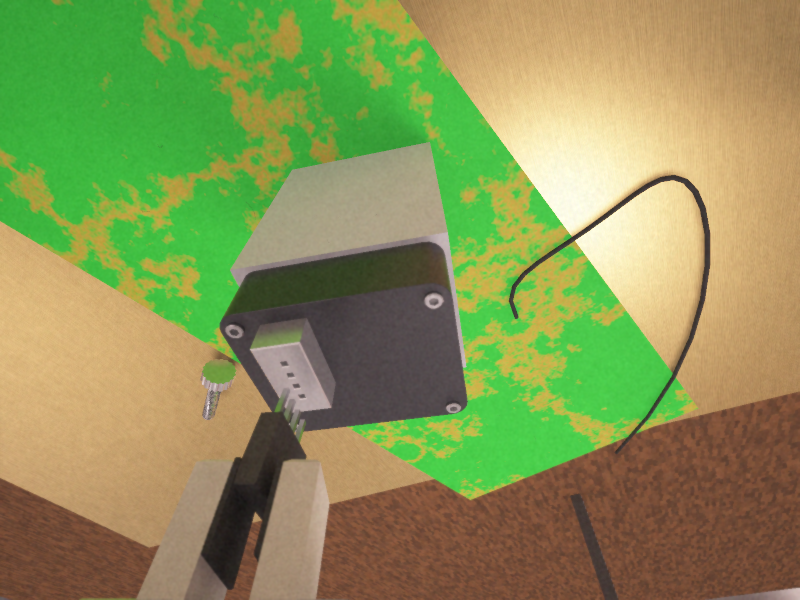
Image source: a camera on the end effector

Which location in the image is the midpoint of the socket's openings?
(293, 381)
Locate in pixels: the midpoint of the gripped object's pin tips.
(295, 405)
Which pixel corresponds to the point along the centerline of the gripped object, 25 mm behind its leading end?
(267, 486)
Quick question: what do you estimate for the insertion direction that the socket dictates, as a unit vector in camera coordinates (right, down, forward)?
[0.00, -0.61, 0.79]
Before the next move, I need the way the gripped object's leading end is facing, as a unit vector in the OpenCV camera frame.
[0.08, -0.61, 0.79]
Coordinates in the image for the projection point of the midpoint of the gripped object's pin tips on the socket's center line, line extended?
(289, 395)
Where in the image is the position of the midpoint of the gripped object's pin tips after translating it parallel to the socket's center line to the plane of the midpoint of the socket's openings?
(299, 392)
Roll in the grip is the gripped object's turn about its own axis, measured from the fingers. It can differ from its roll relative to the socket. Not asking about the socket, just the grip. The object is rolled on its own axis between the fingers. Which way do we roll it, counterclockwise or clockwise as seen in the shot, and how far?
Clockwise, 9.7°
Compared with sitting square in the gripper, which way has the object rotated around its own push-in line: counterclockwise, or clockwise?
It has rotated counterclockwise, by 9.7 degrees.
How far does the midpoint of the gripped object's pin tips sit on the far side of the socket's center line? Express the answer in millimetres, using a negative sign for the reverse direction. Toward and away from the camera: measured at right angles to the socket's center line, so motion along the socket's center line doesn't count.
4
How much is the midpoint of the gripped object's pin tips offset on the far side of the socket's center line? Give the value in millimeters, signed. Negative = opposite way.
4
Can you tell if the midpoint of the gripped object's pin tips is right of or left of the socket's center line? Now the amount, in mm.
Right, 3 mm
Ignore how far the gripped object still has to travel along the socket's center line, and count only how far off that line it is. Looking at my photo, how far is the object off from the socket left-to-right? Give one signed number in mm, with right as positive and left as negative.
+3 mm
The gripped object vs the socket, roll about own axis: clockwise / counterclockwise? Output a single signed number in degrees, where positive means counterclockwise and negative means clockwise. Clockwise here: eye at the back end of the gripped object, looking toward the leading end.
-1.7
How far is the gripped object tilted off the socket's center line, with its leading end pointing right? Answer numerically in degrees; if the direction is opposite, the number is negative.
4.2
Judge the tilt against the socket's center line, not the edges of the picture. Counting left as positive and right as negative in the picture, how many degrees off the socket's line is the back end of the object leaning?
4.2°
